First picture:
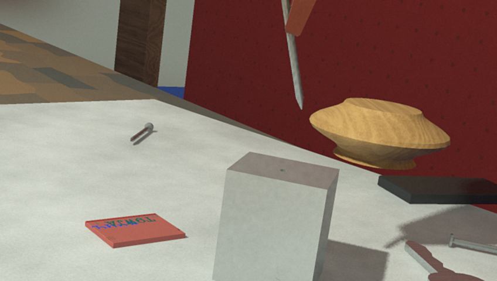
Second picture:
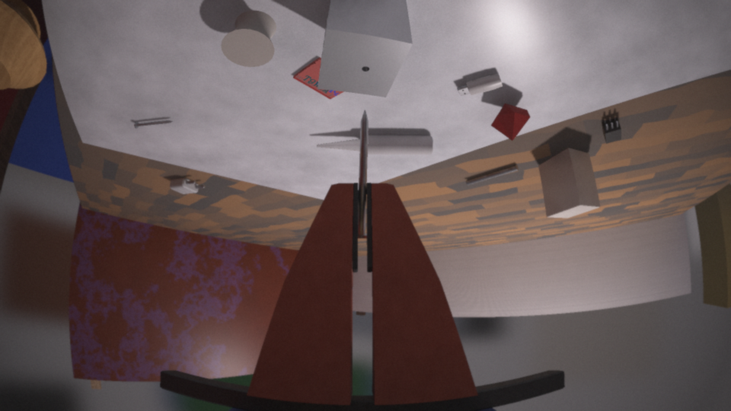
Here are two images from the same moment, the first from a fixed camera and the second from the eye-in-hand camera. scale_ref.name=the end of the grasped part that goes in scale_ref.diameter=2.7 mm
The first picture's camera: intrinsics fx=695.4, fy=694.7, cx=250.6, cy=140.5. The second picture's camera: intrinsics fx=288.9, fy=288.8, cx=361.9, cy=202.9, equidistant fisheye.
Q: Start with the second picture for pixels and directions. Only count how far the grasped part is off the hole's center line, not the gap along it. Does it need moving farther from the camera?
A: Yes.

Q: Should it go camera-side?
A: No.

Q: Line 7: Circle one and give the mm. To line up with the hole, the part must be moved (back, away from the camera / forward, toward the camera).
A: Back, away from the camera, 3.3 mm

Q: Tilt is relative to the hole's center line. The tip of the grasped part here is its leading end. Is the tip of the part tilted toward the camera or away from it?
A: toward

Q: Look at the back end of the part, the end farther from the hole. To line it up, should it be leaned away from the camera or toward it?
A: Toward it
